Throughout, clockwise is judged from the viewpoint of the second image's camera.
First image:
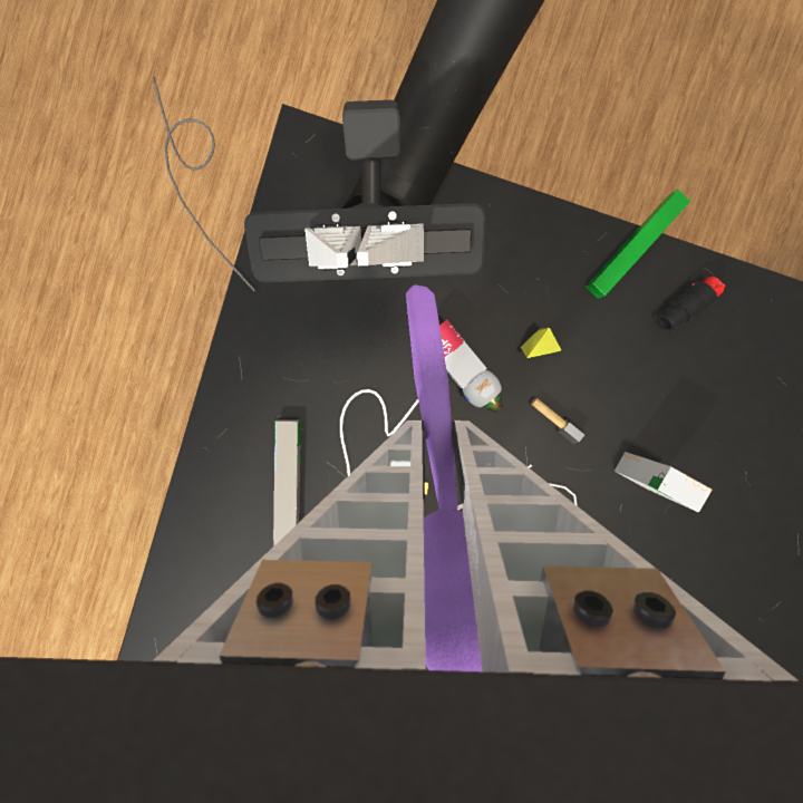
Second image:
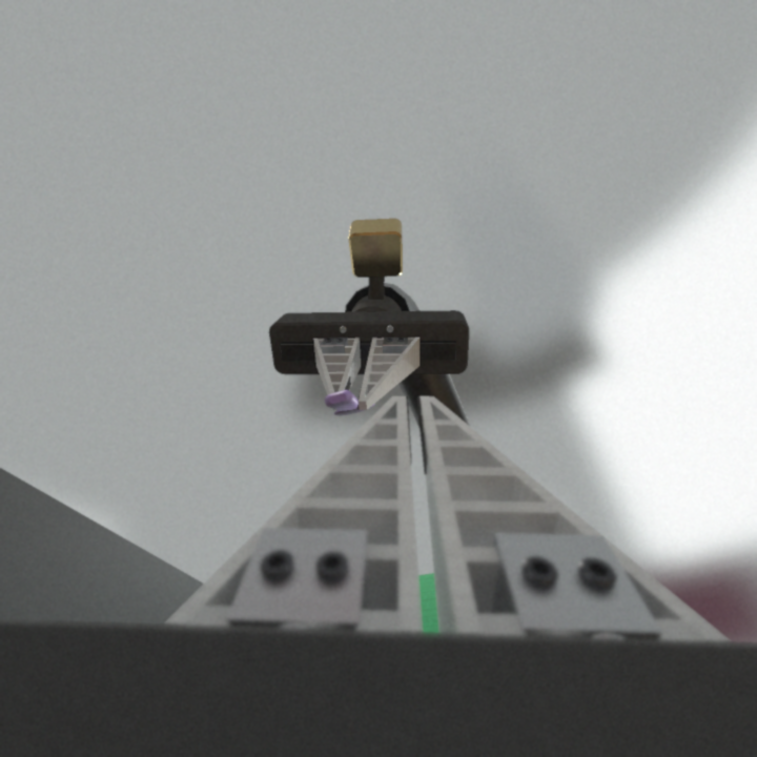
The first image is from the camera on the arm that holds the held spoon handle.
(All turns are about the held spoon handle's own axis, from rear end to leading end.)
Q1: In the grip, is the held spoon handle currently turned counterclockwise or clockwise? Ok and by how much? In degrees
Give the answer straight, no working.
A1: Counterclockwise, 16 degrees
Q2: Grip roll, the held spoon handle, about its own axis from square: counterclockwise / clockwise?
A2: Counterclockwise
